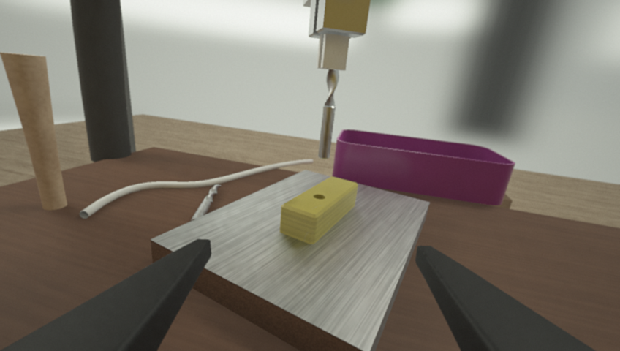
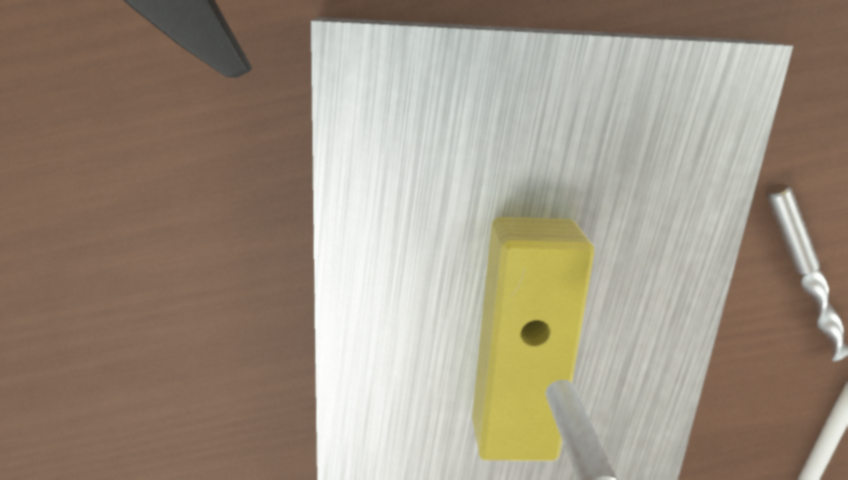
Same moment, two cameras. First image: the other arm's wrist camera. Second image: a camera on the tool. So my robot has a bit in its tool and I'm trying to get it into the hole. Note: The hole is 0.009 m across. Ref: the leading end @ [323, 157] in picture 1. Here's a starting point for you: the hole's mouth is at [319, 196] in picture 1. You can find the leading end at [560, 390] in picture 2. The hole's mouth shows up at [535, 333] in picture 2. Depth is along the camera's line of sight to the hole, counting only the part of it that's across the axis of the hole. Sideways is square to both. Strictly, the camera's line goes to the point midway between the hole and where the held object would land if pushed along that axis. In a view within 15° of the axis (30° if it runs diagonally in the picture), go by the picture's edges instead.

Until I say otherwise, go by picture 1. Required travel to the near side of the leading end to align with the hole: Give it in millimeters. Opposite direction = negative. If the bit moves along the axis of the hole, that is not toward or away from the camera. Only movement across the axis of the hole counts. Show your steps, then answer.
Picture 1: leading end at [323, 157], hole at [319, 196]
Picture 2: leading end at [560, 390], hole at [535, 333]
Let g be the gap along the axis, d the offset away from picture 1's camera, and s the offset to the right in picture 1
s ≈ -0.1 mm
In picture 1 it looks 26.4 mm out along the axis: 0.92 g + 0.38 d = 26.4
In picture 2 it looks 15.5 mm out along the axis: 0.55 g + 0.83 d - 0.02 s = 15.5
Solving: g = 28.9 mm, d = -0.5 mm
Final answer: -0.5
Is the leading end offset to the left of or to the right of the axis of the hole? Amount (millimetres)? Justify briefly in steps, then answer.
Leading end at [323, 157], hole at [319, 196]
Gap along the axis ≈ 28.9 mm
Pushed straight in, it lands at [319, 196]
Its miss has a component of 0.2 px left
Scale that way ≈ 1.4 px/mm
Offset = 0.2 / 1.4 = 0.1 mm
Final answer: 0.1 mm left
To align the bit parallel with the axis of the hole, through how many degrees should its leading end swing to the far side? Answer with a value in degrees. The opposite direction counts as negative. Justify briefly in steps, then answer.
If it were straight, the bit would be seen about 75° from end-on
It's seen about 75° from end-on
Its rear end leans 75 - 75 = 0°
Final answer: 0
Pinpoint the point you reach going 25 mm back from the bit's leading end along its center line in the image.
[327, 121]
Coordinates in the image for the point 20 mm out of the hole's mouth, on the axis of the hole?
[322, 169]
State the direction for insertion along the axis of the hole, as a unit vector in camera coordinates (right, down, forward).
[-0.09, 0.94, 0.32]
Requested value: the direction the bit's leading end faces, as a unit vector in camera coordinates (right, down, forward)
[-0.09, 0.94, 0.32]
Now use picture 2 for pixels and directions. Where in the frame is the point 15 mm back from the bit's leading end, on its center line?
[576, 429]
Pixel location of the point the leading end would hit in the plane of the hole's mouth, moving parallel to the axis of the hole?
[535, 332]
